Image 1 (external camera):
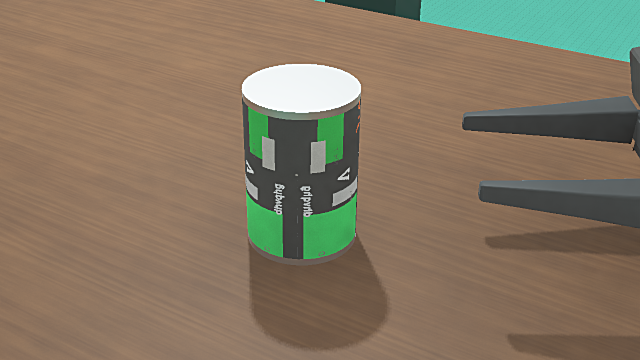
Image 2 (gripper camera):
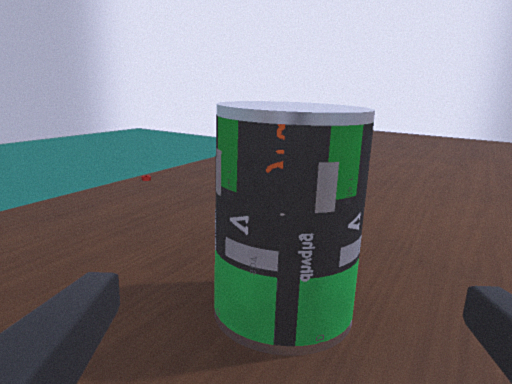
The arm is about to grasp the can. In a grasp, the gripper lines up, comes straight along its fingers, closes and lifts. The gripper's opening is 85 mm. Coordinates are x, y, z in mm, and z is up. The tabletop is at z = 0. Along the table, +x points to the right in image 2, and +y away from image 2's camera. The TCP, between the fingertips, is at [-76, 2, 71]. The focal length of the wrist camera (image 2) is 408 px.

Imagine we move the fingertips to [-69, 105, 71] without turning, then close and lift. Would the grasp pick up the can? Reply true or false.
true

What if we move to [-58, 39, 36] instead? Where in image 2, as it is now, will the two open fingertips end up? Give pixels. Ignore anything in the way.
[208, 327] and [448, 335]
